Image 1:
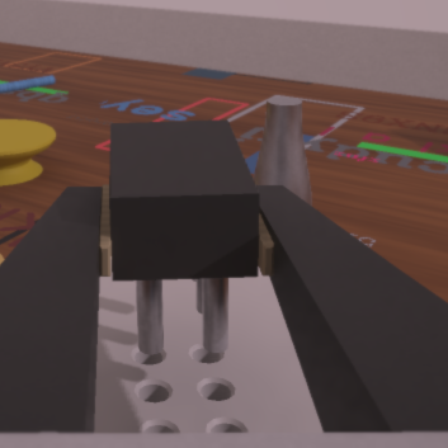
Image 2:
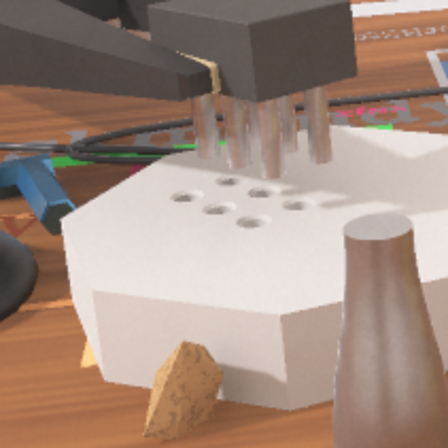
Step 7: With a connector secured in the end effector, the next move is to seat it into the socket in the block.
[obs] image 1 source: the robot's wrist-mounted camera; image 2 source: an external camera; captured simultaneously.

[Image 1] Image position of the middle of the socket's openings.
(184, 389)

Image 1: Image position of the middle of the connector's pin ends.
(178, 309)

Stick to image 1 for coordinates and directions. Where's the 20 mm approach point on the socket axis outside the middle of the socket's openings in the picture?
(185, 294)

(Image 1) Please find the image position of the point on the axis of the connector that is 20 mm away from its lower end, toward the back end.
(176, 218)

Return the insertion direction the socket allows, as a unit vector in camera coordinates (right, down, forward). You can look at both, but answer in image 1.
[0.01, 0.98, 0.21]

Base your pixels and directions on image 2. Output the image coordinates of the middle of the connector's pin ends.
(264, 158)

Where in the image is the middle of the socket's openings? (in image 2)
(242, 199)

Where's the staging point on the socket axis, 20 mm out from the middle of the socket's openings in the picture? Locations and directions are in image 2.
(232, 112)

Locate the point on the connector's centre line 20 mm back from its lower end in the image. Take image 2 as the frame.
(254, 66)

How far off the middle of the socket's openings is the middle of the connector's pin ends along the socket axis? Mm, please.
11.5 mm

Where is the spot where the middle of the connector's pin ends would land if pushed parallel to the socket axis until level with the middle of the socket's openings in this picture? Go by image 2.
(269, 209)

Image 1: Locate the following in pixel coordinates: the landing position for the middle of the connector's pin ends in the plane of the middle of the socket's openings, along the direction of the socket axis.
(177, 361)

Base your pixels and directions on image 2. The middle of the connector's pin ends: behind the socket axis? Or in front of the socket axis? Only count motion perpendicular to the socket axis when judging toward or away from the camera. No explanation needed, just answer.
In front

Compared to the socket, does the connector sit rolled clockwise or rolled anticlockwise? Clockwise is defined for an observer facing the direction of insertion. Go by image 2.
Clockwise

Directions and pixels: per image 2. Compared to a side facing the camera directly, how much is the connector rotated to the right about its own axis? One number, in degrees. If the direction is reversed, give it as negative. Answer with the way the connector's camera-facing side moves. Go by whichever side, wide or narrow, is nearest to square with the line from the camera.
34

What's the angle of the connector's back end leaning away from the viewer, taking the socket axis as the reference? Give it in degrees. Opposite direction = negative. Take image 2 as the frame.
3

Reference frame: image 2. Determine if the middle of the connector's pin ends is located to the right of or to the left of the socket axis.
Right

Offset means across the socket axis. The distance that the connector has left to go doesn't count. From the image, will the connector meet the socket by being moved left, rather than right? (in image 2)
Yes

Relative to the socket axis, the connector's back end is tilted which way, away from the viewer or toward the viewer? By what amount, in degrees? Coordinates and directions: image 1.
3 deg toward

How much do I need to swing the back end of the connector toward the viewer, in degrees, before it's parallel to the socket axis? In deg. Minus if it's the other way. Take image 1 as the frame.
-3
